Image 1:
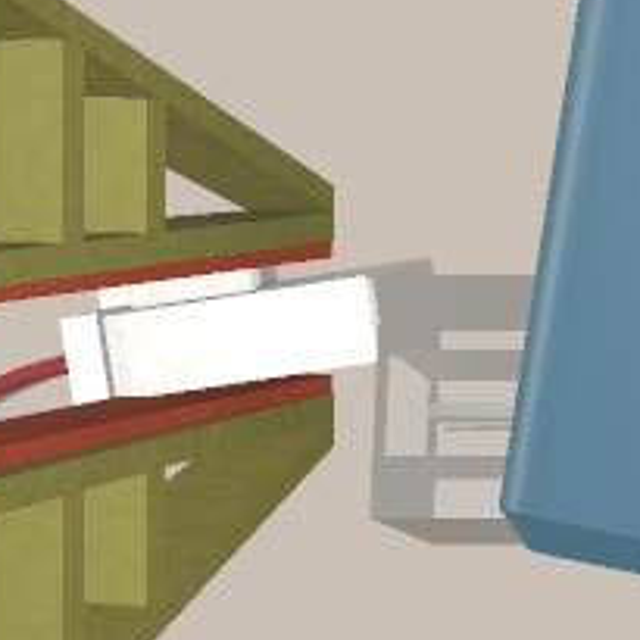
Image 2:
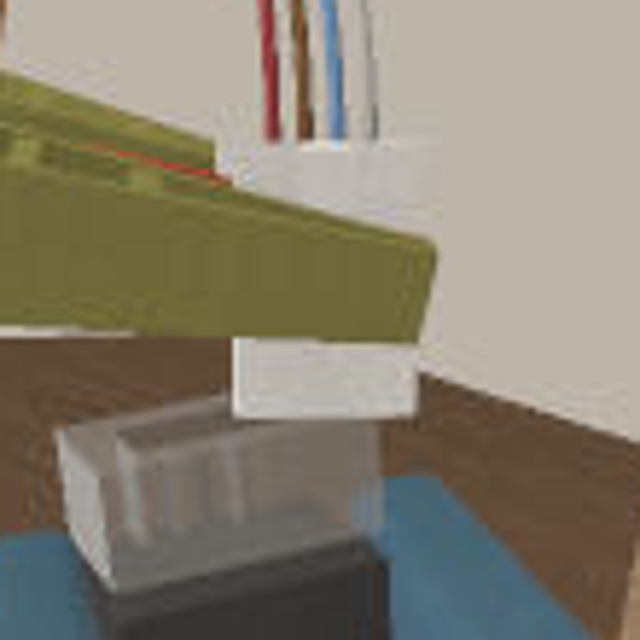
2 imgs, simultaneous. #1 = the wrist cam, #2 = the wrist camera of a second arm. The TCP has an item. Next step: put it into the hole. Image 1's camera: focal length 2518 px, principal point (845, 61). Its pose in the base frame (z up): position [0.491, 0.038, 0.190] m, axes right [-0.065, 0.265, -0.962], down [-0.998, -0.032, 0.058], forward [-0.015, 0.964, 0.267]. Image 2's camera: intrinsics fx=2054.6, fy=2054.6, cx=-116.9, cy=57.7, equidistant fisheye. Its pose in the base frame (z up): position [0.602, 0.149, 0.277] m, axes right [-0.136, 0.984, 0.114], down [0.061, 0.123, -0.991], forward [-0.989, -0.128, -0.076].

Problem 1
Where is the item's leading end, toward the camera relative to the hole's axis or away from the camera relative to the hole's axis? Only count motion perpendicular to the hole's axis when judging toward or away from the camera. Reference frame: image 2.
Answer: toward
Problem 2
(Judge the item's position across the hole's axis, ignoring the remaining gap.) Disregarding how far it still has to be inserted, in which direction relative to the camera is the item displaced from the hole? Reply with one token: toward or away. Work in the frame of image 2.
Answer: toward
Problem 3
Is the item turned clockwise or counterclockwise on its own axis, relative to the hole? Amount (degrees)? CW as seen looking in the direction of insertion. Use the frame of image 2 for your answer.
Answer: clockwise, 15°
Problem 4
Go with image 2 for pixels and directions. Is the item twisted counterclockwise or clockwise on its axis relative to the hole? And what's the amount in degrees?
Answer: clockwise, 15°
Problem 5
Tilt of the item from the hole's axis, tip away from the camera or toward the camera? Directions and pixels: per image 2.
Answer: toward
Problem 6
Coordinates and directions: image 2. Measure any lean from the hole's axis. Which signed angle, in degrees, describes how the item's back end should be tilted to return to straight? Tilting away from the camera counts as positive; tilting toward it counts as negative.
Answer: -9°
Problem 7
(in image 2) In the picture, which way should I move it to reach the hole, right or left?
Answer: left
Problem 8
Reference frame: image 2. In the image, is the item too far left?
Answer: No
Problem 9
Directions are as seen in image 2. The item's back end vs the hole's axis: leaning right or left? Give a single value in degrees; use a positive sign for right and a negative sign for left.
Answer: +7
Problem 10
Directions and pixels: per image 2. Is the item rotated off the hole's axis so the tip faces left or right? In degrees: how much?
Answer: left, 7°
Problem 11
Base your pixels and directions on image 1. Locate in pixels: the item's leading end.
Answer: (409, 306)
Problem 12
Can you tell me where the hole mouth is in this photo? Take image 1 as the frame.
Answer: (408, 417)
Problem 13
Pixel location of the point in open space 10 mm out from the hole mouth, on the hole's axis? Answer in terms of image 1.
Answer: (213, 417)
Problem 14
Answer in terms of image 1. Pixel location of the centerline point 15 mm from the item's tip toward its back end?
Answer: (147, 346)
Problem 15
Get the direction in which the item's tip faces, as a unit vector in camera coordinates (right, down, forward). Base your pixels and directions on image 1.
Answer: [0.98, -0.16, -0.13]
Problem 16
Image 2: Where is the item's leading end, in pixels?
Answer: (321, 414)
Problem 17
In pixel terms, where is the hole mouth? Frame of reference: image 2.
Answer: (211, 423)
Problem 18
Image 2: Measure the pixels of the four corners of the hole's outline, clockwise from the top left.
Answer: (113, 431), (283, 395), (310, 414), (134, 452)
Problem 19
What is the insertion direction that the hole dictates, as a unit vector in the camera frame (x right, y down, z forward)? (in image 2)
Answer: [0.16, 0.98, 0.10]
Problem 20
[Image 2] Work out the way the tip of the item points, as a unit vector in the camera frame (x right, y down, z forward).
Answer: [0.01, 1.00, -0.04]
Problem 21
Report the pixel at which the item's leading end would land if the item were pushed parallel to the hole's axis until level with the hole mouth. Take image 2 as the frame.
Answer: (323, 431)
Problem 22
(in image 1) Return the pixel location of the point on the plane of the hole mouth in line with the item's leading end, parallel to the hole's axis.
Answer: (430, 306)
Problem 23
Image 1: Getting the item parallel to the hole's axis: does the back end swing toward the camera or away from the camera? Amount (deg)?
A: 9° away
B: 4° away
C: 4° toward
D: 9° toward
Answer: D
